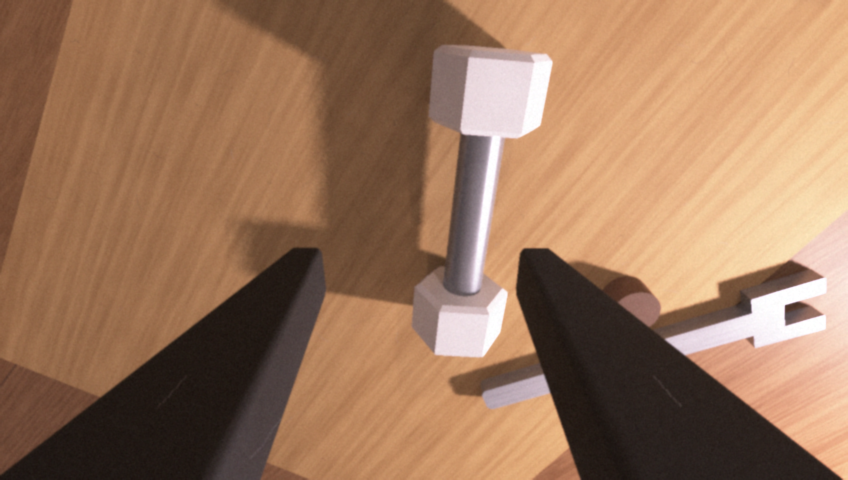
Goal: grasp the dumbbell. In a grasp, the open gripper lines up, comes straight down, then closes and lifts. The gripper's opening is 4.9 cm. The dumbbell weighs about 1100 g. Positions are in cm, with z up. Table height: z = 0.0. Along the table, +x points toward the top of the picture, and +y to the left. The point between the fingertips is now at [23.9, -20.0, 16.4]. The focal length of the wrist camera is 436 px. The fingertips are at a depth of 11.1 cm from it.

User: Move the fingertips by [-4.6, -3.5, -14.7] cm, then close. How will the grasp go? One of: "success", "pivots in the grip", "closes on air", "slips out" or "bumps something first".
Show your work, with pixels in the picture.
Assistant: Open fingertips: [438, 212] and [519, 212]
Their height above the table: 1.8 cm
Way in: clear.
The fingers overlap it by 2.0 cm from their tips.
Width at the pads: 2.4 cm
Once gripped, the pads press on it head-on.
Weight: about 1100 g
Center of mass: [471, 212], 0.4 cm horizontally from the middle of where it's gripped
The pads can hold that.
Answer: success

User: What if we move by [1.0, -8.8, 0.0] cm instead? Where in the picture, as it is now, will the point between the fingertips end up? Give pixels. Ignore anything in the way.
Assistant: [781, 234]

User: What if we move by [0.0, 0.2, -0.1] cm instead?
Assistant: [412, 268]

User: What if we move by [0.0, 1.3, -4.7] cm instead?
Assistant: [384, 203]

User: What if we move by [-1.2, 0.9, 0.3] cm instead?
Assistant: [387, 316]
